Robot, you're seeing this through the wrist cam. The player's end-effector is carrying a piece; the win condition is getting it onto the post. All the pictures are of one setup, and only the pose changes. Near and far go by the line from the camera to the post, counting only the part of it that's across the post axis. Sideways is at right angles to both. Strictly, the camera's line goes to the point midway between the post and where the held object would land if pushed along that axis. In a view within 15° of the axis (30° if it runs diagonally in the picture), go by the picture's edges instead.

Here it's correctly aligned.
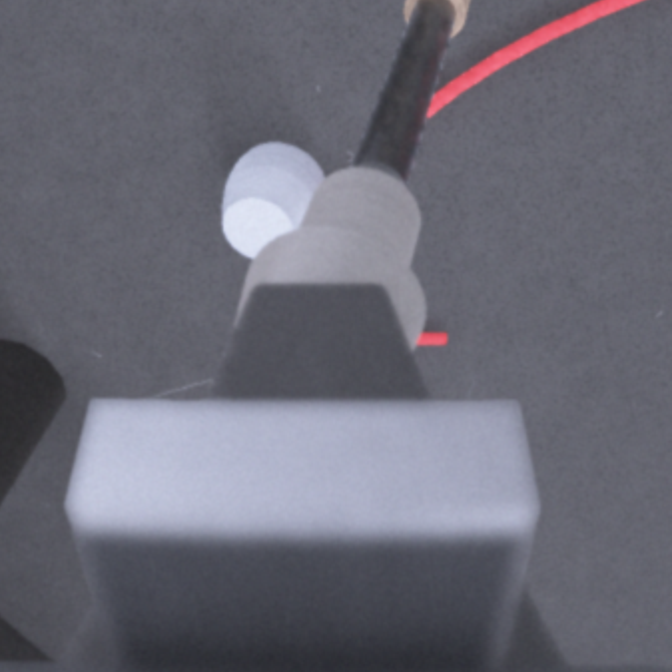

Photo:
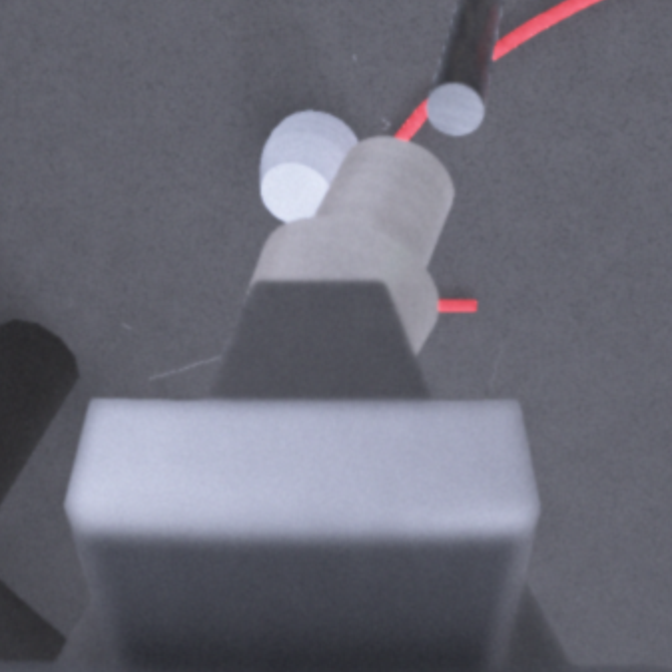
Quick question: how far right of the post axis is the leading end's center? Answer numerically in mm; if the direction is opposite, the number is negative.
-5
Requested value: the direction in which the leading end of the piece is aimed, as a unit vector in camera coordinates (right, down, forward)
[0.35, -0.65, 0.67]

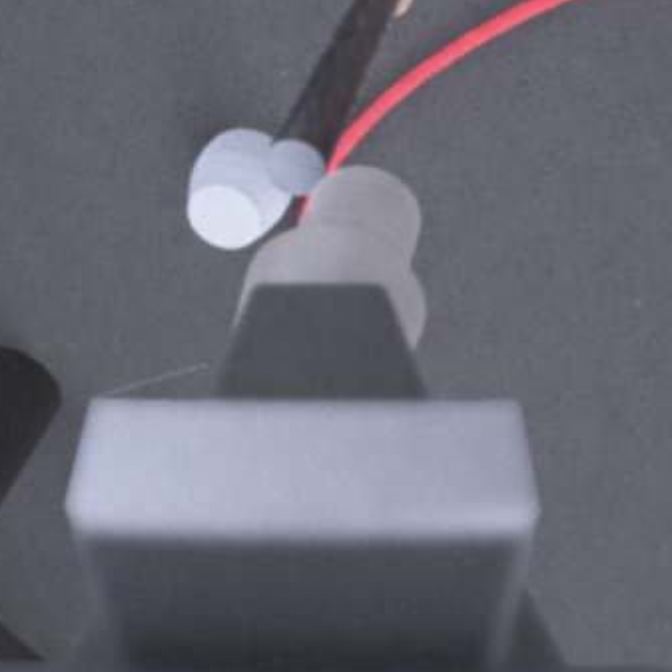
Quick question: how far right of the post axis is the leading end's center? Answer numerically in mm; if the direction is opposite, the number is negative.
11
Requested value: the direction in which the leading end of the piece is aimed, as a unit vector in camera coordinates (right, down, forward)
[0.22, -0.54, 0.81]

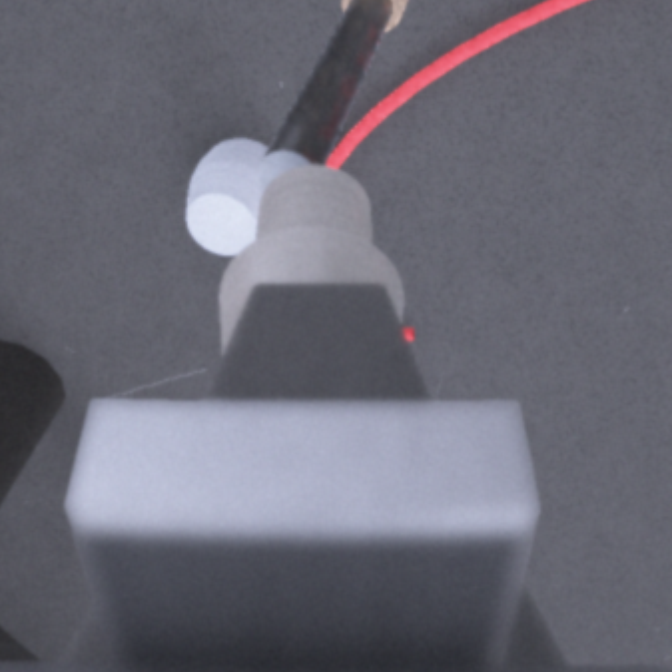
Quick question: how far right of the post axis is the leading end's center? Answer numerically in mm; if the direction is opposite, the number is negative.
6
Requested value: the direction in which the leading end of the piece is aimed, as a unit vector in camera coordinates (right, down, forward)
[0.01, -0.55, 0.83]
